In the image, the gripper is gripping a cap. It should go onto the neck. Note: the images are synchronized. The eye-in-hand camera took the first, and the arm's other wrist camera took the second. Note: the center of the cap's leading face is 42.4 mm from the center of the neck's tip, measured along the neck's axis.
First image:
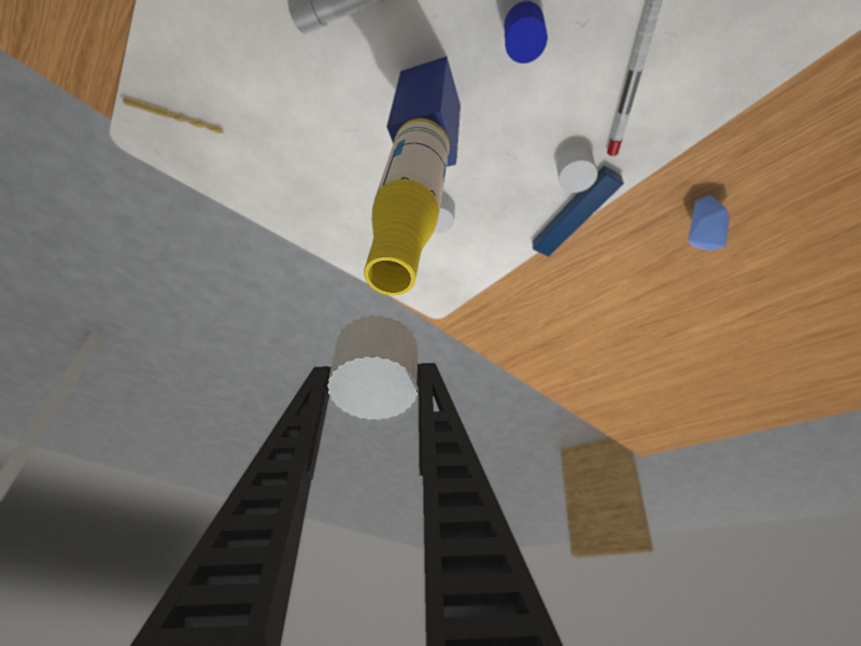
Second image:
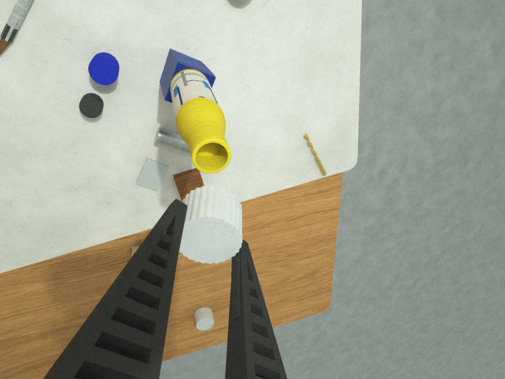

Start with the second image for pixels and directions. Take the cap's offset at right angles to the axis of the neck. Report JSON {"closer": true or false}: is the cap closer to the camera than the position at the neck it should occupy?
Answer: {"closer": false}
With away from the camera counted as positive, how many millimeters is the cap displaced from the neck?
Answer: 1.2 mm
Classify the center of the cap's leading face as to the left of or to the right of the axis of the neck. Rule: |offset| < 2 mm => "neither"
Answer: left
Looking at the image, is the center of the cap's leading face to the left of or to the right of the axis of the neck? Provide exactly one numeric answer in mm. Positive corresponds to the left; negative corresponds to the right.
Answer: 7.1
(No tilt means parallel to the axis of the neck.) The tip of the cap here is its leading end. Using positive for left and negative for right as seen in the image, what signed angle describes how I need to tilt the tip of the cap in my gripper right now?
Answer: 13°
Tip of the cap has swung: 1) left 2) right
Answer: 2
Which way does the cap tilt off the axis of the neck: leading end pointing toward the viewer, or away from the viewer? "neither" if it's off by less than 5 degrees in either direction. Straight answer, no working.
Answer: neither
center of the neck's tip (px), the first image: (389, 277)
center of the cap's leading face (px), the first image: (377, 347)
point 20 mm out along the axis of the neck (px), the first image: (380, 312)
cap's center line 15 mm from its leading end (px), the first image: (374, 379)
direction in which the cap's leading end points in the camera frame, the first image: [-0.03, -0.61, 0.79]
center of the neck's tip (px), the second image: (211, 157)
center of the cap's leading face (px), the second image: (211, 209)
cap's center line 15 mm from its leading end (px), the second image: (209, 233)
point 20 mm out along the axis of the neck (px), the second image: (218, 176)
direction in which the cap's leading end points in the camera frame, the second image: [-0.03, -0.61, 0.79]
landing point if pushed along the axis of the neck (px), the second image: (199, 162)
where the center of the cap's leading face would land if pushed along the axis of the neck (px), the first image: (396, 265)
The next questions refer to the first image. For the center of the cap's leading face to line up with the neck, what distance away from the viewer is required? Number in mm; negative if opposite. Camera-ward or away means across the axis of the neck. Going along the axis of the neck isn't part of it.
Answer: 7.0
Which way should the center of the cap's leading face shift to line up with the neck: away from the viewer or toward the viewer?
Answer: away
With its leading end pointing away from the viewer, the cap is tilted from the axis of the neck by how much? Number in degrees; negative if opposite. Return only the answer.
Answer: 12
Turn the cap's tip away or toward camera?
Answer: toward
